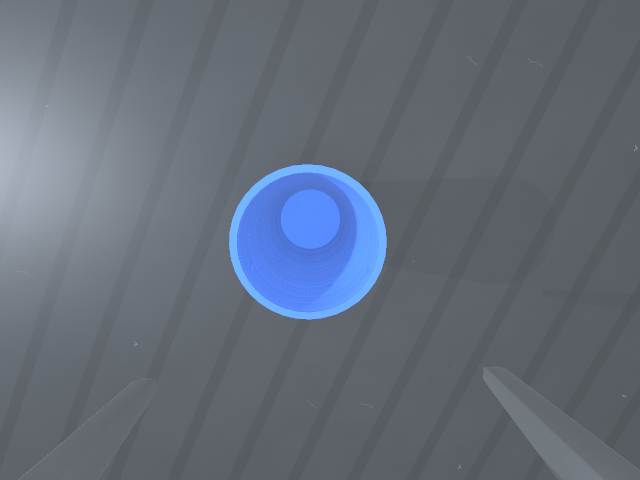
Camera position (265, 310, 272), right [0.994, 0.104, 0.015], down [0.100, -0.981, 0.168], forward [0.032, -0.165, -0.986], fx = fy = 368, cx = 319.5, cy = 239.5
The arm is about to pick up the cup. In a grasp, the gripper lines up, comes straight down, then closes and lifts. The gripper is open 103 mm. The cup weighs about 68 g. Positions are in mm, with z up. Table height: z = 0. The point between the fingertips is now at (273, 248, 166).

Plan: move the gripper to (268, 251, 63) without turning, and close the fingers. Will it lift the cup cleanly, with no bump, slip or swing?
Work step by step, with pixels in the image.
Open fingertips: (222, 282) and (397, 276)
Their height above the table: 63 mm
Way in: clear.
The fingers overlap it by 43 mm from their tips.
They meet a corner or a slope.
That's too steep for friction to hold.
Answer: No.
